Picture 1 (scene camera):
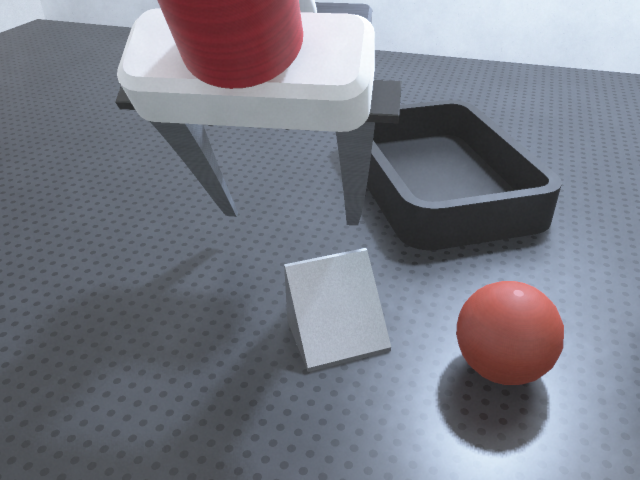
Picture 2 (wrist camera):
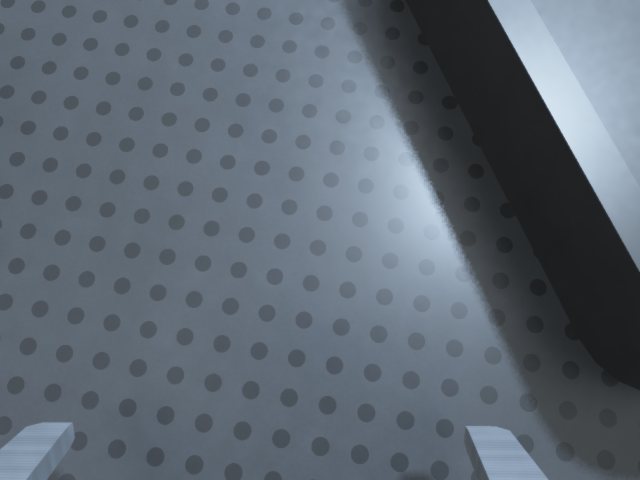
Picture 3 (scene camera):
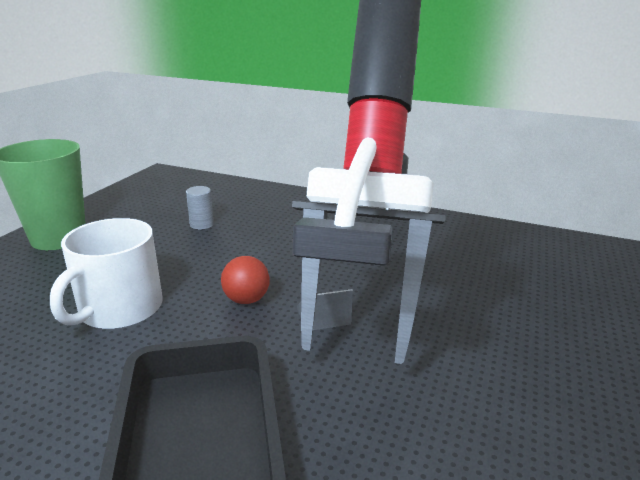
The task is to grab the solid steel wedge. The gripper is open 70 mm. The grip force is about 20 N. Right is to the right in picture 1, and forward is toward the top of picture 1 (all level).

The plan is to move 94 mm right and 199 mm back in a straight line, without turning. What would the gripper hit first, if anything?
The solid steel wedge
